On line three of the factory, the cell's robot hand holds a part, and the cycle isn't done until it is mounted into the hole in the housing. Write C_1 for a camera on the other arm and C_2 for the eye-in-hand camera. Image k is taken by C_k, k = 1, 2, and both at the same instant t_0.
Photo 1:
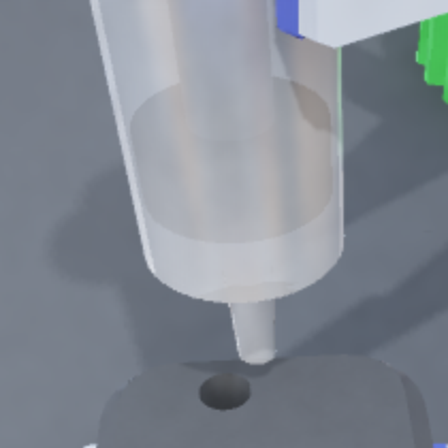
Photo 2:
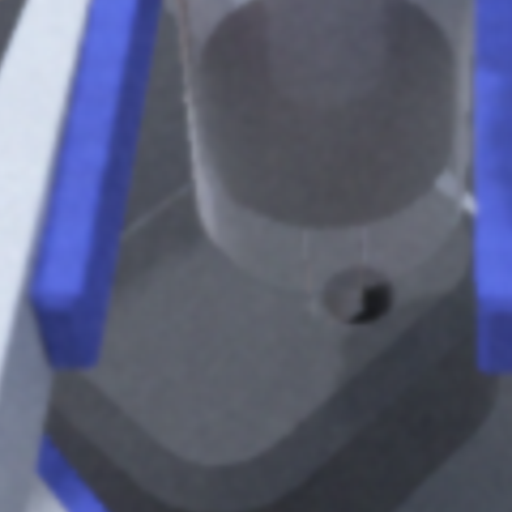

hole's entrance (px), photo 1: (225, 391)
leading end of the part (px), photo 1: (257, 352)
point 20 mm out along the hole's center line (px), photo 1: (202, 214)
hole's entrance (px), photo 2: (358, 295)
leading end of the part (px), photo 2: (335, 303)
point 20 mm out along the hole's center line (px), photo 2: (345, 104)
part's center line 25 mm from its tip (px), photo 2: (326, 47)
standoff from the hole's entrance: 3.7 mm
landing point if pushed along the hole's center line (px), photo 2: (338, 335)
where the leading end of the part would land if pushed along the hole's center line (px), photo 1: (259, 380)
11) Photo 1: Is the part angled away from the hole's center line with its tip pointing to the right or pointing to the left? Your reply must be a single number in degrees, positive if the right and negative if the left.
1.0
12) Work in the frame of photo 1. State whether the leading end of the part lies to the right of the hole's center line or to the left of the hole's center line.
right
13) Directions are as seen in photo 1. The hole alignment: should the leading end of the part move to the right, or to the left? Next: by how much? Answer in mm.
left, 3.6 mm
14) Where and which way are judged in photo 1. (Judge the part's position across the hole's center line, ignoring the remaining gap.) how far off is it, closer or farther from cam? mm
farther, 1.2 mm
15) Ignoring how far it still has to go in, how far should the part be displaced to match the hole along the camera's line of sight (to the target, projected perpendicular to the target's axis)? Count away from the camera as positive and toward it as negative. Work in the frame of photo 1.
-1.2 mm
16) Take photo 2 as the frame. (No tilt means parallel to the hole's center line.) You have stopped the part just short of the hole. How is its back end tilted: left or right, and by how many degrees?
Right, 1.6°
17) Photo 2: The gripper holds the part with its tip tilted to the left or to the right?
The tip is tilted to the left.
